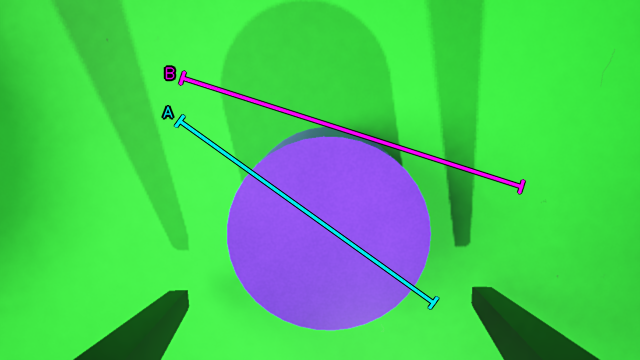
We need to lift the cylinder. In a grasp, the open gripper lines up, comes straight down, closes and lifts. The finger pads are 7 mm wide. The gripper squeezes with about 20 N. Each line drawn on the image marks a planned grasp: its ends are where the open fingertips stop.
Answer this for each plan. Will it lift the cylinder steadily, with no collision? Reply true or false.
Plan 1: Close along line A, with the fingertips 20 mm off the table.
true
